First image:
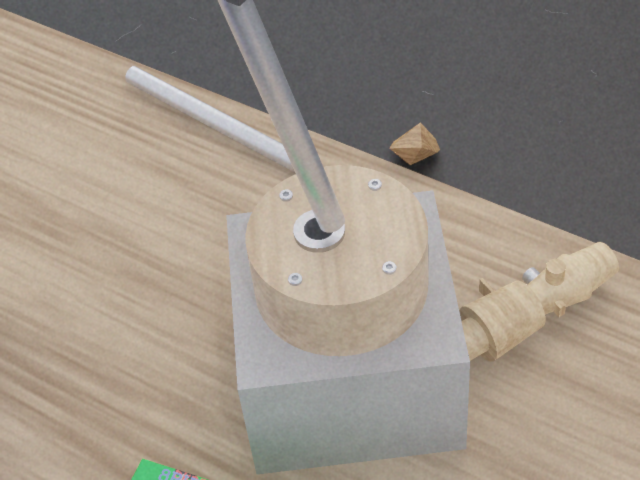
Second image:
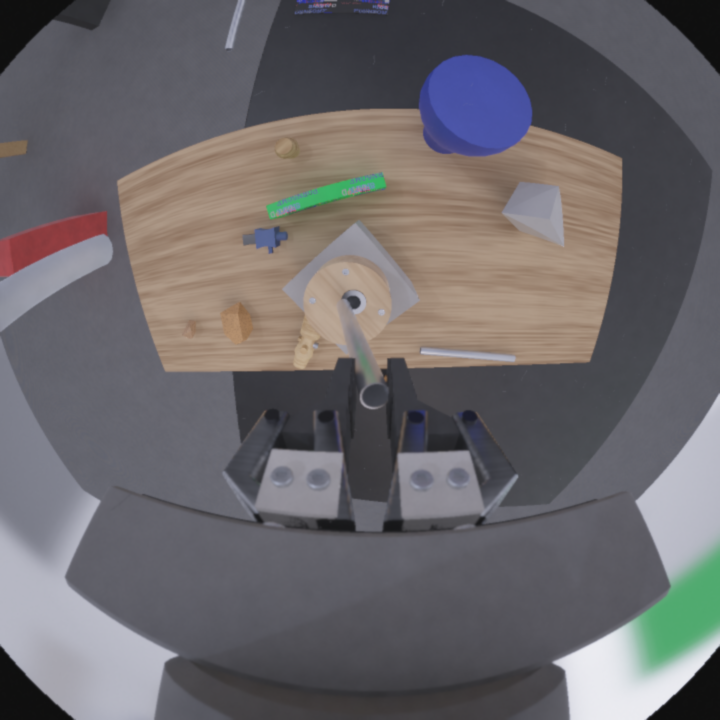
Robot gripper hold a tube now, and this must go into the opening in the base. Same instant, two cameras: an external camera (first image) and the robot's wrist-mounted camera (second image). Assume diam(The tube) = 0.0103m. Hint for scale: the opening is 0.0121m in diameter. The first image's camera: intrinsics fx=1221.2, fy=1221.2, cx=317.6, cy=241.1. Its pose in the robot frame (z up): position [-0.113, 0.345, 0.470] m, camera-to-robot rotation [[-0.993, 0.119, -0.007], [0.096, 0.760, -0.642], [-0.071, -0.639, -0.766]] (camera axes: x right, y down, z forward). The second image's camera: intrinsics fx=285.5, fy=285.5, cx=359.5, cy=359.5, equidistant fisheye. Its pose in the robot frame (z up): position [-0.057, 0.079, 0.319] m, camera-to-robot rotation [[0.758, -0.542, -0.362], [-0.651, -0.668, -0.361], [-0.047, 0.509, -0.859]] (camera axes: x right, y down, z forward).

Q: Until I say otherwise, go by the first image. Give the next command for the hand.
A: Tilt the tube's rear end 12° to the right, pivoting on its tip. Shift the tube 5.4 mm to the left and 4.9 mm further from the camera. Then guide it straight in.
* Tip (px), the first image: (332, 222)
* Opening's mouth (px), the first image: (319, 228)
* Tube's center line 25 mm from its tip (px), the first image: (313, 179)
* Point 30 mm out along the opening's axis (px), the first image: (313, 176)
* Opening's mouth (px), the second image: (353, 302)
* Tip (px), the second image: (343, 305)
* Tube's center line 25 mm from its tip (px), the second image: (346, 313)
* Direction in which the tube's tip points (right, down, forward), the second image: [-0.13, -0.40, 0.91]
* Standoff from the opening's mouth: 8.6 mm
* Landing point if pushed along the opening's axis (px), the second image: (344, 302)
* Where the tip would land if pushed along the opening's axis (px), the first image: (333, 236)
